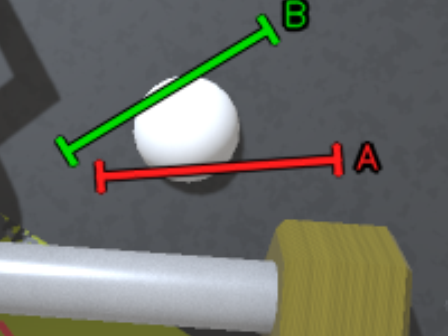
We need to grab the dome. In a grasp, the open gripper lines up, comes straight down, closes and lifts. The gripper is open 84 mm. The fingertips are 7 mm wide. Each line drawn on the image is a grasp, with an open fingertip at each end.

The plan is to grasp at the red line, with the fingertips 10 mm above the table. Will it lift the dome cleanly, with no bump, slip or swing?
No.
